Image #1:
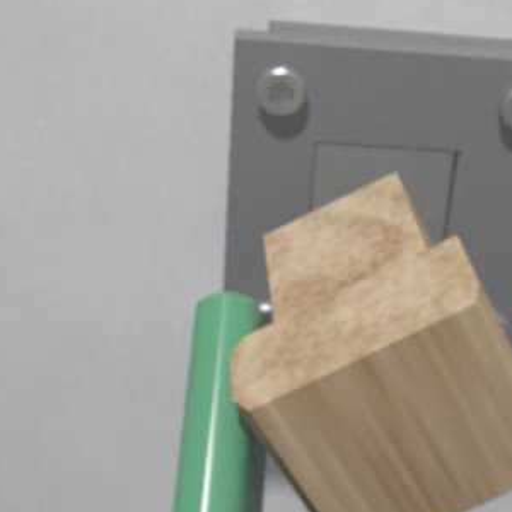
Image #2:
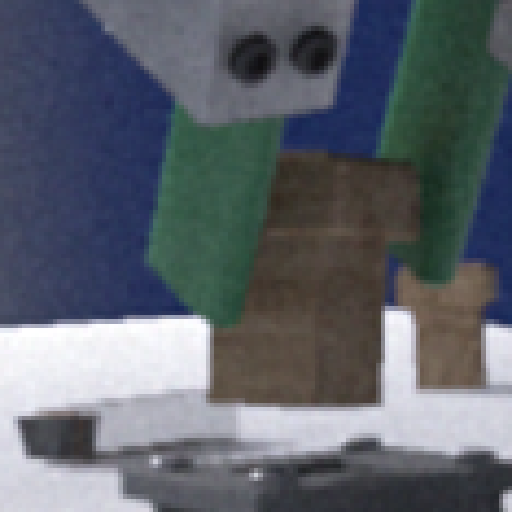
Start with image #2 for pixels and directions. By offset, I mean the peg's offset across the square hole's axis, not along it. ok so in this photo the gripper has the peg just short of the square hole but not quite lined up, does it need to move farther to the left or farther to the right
farther to the right
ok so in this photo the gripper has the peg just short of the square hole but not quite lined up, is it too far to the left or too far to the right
too far to the left
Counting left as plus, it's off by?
1.7 mm
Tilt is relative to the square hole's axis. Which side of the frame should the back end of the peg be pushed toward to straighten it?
Left
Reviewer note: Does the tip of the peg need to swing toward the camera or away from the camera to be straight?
The tip needs to swing 2° away from the camera.
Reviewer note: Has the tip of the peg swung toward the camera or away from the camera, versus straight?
The tip has swung 2° toward the camera.
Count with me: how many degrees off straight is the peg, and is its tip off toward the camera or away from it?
2 degrees, toward the camera.
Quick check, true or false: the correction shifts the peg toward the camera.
False
